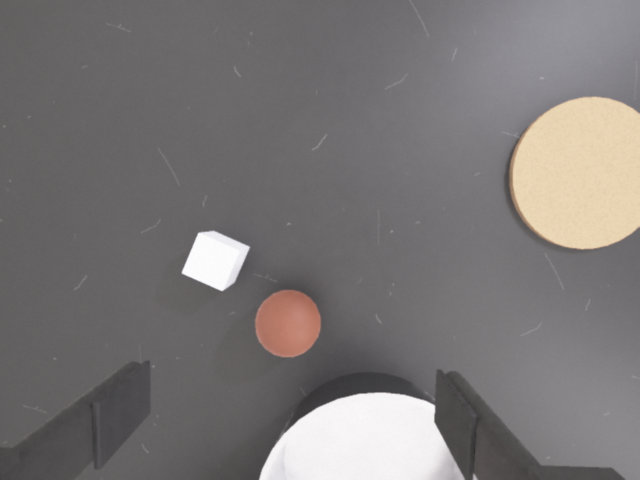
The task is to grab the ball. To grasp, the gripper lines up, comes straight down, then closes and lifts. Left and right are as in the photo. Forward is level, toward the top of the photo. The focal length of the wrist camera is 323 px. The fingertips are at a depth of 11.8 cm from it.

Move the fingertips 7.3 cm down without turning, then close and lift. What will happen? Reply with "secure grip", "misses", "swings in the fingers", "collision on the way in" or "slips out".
secure grip

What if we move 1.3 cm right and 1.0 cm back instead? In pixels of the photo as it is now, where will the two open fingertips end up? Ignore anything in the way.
[186, 412] and [468, 422]

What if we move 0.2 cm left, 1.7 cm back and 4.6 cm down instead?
[195, 371] and [398, 377]

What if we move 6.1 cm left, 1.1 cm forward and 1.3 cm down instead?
[18, 342] and [272, 350]

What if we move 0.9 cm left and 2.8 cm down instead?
[164, 354] and [393, 361]

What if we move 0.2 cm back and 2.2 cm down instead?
[178, 364] and [416, 371]

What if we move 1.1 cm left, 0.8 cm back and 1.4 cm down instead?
[142, 387] and [394, 395]
